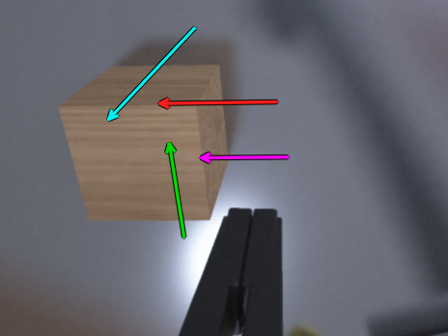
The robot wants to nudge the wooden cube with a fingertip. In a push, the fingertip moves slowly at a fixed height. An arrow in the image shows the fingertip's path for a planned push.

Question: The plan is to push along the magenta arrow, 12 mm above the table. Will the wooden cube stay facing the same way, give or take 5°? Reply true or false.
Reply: false
